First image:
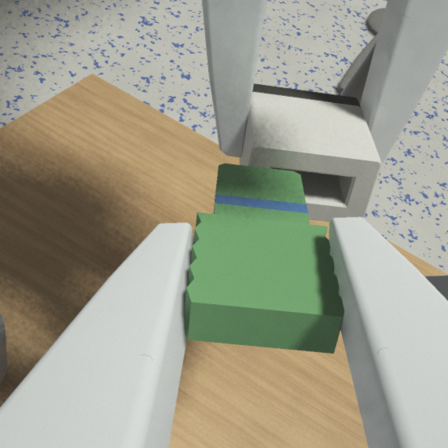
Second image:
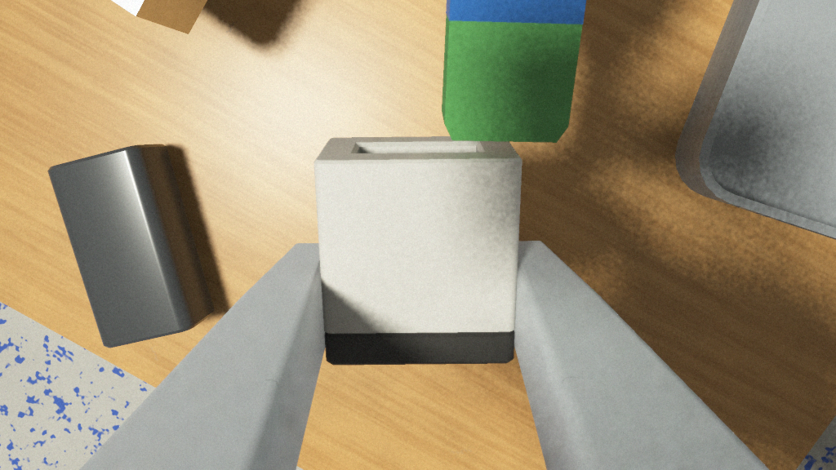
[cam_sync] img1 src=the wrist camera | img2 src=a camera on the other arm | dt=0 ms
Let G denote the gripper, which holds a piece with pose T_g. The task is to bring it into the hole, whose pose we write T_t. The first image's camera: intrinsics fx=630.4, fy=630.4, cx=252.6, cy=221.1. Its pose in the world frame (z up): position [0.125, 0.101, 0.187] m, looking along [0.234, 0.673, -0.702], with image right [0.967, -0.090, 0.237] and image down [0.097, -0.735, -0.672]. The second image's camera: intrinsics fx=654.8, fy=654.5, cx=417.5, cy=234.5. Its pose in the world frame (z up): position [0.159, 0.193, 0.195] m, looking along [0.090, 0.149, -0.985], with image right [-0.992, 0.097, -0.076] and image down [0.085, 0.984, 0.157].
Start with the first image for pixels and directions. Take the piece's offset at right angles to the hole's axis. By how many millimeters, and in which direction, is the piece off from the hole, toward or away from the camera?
5.0 mm toward the camera
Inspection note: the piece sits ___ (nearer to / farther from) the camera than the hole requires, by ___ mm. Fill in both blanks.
Nearer to, 5.0 mm
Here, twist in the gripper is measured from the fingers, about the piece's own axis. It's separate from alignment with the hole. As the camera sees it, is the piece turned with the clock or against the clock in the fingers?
with
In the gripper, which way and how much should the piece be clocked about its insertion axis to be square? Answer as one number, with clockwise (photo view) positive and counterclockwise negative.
-9°
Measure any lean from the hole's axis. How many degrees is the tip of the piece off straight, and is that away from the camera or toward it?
8°, away from the camera
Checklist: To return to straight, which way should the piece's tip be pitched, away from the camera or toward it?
The tip should be pitched 8° toward the camera.
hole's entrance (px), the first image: (309, 187)
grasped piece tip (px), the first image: (257, 179)
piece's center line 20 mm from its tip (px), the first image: (259, 226)
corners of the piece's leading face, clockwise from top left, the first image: (224, 163), (293, 171), (289, 194), (221, 186)
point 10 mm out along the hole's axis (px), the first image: (315, 215)
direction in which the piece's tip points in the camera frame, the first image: [-0.01, -0.48, 0.88]
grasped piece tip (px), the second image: (501, 135)
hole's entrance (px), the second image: (417, 147)
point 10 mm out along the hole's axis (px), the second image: (417, 74)
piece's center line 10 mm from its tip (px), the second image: (508, 61)
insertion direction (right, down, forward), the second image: [0.01, 0.95, 0.32]
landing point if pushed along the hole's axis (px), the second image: (501, 148)
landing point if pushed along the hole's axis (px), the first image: (257, 174)
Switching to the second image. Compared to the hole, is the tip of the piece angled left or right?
Left.
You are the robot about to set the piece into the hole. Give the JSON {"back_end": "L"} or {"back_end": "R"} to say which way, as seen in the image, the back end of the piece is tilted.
{"back_end": "R"}
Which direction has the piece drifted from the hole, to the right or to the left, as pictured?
It has drifted to the right.
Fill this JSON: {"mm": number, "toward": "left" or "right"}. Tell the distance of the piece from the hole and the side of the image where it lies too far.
{"mm": 11.6, "toward": "right"}
